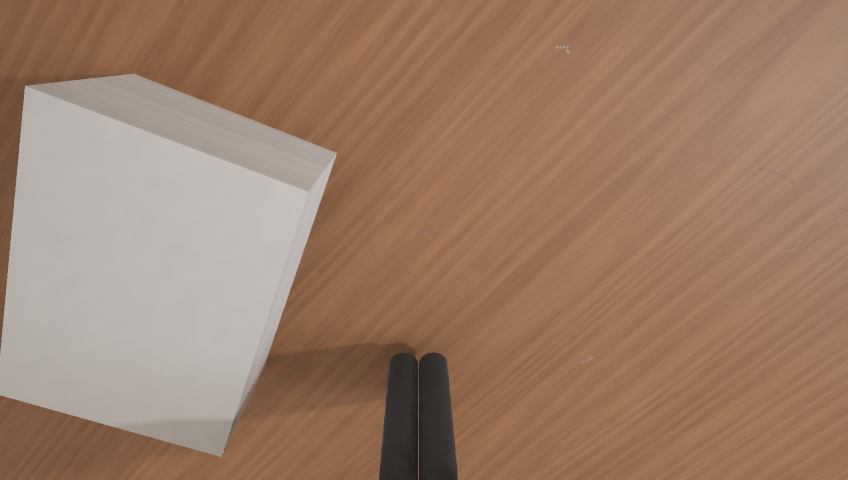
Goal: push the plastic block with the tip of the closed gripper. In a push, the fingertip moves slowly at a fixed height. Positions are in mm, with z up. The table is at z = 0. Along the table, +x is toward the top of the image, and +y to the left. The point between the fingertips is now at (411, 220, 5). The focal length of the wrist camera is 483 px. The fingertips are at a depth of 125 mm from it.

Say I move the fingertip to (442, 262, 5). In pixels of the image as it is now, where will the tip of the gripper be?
(237, 267)

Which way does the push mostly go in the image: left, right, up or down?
left

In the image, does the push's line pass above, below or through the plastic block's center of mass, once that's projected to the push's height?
Through it

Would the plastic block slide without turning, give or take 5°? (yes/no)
yes

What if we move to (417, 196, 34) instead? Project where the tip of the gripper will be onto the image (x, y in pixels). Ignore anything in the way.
(538, 446)

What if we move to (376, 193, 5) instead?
(514, 476)
